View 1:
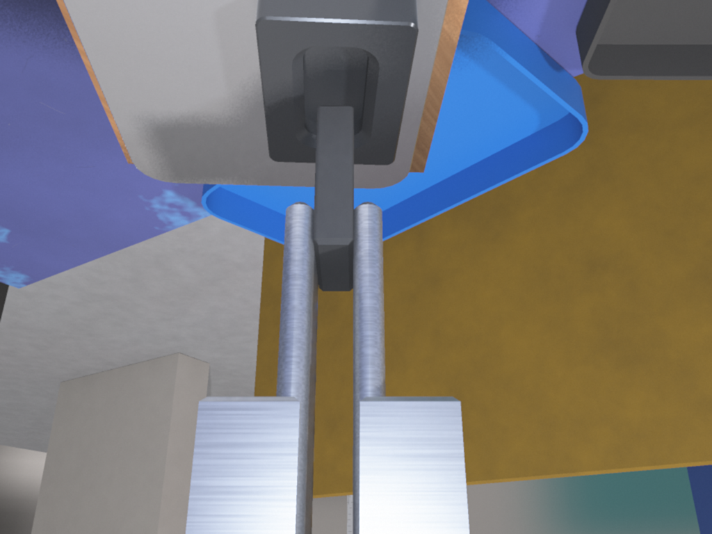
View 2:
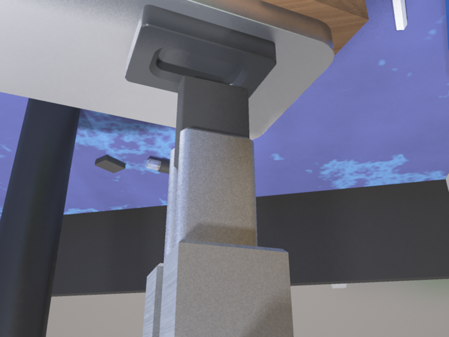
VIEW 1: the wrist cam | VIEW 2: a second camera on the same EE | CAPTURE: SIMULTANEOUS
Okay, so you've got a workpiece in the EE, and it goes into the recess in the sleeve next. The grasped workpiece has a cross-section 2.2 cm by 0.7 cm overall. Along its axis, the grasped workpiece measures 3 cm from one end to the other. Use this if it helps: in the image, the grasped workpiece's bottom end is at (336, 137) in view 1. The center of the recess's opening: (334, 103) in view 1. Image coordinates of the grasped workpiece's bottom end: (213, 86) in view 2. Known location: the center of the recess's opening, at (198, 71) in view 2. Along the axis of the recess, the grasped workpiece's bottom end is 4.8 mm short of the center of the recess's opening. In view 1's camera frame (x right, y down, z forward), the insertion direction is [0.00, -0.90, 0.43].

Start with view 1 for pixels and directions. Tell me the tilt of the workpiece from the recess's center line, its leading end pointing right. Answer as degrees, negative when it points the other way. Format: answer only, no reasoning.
0.0
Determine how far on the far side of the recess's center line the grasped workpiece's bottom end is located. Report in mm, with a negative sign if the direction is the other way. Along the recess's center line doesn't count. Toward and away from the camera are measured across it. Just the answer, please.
4.9
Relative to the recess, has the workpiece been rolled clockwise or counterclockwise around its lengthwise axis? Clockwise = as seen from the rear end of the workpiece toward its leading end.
counterclockwise
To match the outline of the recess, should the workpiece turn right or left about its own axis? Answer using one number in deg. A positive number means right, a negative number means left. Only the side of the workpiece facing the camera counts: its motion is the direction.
3.1
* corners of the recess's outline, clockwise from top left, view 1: (302, 53), (370, 55), (361, 144), (304, 142)
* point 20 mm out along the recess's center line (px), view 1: (333, 187)
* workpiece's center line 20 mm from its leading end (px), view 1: (335, 222)
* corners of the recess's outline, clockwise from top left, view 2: (162, 48), (245, 70), (230, 91), (153, 72)
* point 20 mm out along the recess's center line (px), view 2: (197, 124)
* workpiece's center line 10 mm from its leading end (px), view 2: (213, 112)
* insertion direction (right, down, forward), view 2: [0.00, -0.90, 0.43]
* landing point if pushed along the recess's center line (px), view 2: (213, 74)
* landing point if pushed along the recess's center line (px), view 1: (337, 118)
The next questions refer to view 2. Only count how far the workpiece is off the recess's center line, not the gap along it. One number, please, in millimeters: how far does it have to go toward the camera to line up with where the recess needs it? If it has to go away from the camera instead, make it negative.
+1.0 mm
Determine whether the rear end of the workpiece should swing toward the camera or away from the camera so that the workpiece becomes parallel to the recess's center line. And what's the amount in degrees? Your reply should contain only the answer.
0.0 deg
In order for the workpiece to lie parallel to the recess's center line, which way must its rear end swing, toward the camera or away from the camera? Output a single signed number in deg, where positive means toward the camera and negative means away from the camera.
0.0
